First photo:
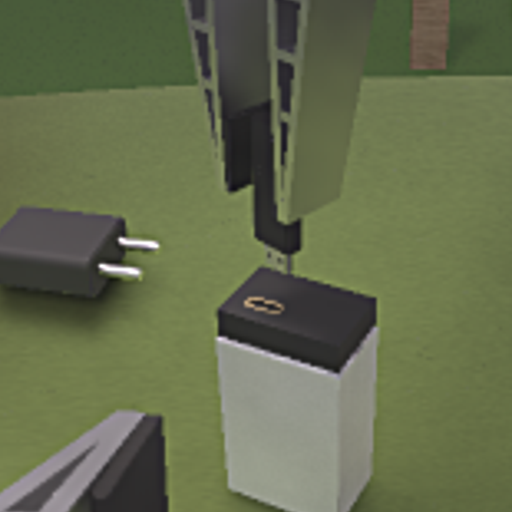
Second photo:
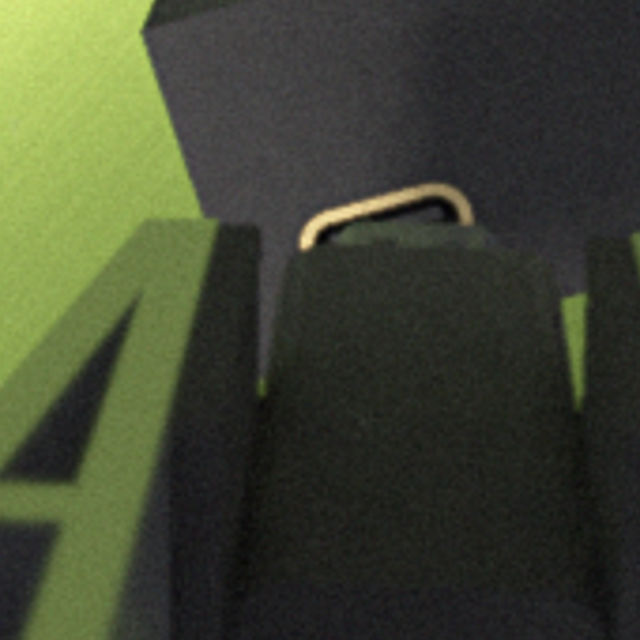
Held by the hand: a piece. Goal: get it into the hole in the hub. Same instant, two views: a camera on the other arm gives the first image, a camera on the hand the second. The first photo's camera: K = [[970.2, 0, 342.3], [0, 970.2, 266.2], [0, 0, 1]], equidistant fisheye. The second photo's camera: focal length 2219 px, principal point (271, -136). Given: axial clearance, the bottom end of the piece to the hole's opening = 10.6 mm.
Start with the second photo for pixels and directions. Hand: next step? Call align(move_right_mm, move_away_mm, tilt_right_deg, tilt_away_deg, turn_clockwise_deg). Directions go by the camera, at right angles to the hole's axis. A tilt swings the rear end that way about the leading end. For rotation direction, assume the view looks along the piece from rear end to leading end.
align(-1.8, 3.5, 0, 0, -18)
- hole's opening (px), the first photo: (264, 305)
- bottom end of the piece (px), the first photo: (278, 267)
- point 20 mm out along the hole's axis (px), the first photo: (261, 237)
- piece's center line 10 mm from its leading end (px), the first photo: (277, 232)
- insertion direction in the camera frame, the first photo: [-0.01, 0.83, 0.55]
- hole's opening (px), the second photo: (386, 232)
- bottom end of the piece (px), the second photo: (418, 243)
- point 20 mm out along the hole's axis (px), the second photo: (379, 382)
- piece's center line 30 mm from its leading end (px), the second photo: (418, 526)
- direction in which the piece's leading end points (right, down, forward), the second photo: [0.07, -0.20, 0.98]
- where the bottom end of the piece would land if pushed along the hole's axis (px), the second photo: (419, 174)
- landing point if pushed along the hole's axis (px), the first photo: (279, 302)
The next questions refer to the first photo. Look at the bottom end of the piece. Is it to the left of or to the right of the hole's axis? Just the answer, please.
right
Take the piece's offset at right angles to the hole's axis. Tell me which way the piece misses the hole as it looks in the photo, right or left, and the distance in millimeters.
Right, 3.9 millimeters
